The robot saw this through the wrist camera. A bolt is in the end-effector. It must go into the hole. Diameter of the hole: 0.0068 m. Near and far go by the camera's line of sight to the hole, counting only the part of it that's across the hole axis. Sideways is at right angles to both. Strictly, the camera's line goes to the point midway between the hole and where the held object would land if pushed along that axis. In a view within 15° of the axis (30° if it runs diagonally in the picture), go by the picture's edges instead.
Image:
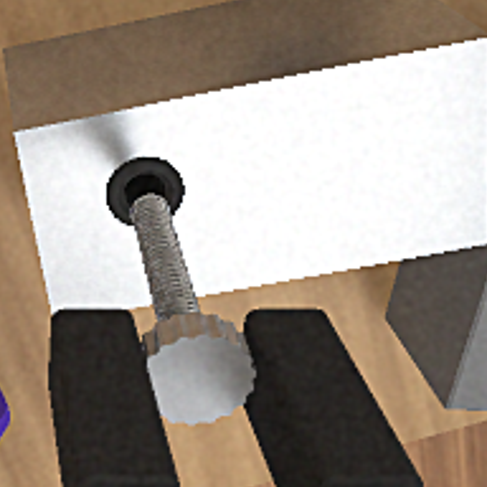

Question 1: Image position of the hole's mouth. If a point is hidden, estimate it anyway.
(145, 194)
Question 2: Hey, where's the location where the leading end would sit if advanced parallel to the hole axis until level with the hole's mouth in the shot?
(140, 183)
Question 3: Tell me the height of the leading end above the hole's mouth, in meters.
0.0089
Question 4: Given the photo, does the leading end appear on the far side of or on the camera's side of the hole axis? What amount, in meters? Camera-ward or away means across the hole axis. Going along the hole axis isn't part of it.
0.0023 m to the camera's side
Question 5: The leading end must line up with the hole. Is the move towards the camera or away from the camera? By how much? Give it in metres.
0.0023 m away
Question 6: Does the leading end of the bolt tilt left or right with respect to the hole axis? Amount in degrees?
2° right
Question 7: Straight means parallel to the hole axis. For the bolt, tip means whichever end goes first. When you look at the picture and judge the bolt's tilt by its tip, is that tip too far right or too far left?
The tip is too far right.
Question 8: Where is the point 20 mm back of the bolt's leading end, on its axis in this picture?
(170, 285)
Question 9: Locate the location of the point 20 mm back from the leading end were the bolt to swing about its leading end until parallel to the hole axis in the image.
(174, 277)
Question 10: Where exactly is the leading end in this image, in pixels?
(149, 209)
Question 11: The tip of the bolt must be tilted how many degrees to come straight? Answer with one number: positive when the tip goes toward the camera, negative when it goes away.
-3°
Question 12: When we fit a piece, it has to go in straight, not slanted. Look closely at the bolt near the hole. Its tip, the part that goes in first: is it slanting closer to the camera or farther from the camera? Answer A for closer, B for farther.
A
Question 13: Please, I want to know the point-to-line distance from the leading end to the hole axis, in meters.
0.0023
